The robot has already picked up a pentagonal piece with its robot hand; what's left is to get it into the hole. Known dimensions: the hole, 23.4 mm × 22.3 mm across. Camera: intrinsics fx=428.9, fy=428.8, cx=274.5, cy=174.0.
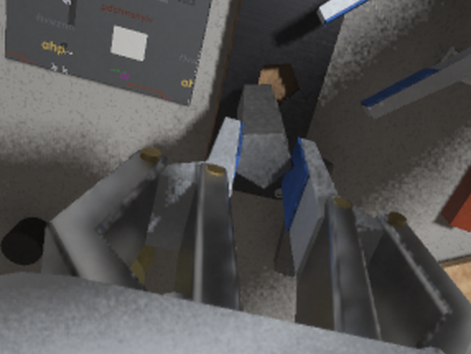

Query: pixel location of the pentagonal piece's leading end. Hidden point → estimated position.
(258, 101)
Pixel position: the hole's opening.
(277, 83)
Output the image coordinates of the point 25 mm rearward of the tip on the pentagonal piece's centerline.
(259, 115)
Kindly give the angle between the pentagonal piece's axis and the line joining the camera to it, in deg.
14
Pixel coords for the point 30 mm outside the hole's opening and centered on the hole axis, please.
(280, 97)
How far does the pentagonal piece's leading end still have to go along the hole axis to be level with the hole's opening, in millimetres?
Hard to tell when looking along the axis: roughly 10 to 34 mm. A side view would settle it.
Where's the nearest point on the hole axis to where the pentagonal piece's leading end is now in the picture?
(278, 89)
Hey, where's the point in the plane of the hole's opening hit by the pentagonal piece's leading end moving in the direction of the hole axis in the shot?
(258, 94)
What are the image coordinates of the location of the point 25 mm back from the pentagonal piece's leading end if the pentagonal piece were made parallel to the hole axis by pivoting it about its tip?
(257, 116)
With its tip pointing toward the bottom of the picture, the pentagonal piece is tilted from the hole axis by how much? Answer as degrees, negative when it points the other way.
1
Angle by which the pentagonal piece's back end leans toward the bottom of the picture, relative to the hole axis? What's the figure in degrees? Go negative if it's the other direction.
-1
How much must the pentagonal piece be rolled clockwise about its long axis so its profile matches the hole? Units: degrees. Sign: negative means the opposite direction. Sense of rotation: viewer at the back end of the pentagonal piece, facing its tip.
-2
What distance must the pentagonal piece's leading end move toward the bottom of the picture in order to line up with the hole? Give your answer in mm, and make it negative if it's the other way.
-6
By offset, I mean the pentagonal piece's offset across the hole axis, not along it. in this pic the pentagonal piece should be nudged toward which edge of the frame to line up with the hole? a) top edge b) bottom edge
a
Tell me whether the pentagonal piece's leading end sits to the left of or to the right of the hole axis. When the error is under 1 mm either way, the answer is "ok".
Left
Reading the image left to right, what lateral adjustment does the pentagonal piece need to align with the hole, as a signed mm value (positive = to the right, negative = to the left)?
+10 mm
